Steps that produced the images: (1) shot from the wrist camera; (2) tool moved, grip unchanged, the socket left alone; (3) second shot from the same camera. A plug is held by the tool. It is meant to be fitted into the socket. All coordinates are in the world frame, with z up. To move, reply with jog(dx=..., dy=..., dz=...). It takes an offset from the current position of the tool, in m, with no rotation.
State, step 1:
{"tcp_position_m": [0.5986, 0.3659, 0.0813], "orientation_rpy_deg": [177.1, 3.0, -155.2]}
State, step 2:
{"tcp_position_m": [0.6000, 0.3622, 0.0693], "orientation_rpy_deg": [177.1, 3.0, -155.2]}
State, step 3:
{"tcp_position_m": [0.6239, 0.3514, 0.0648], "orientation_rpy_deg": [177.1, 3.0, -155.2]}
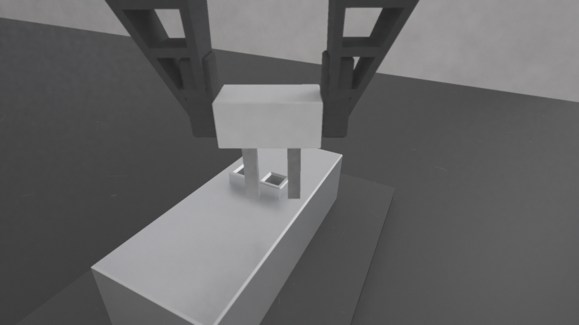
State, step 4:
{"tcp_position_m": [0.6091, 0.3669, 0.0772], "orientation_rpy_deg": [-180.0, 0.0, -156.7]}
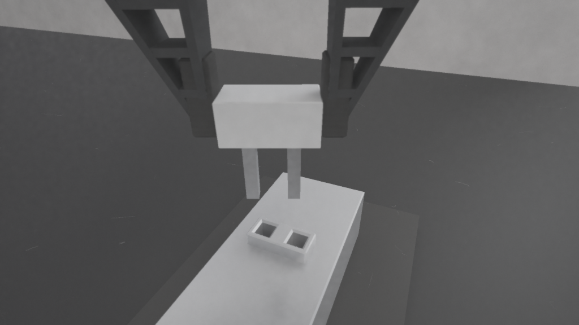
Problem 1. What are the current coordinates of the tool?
[0.6091, 0.3669, 0.0772]
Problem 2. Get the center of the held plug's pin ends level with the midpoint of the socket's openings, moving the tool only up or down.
jog(dx=0.0000, dy=0.0000, dz=-0.0191)
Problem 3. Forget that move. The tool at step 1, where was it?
[0.5986, 0.3659, 0.0813]
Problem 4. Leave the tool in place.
jog(dx=0.0000, dy=0.0000, dz=0.0000)
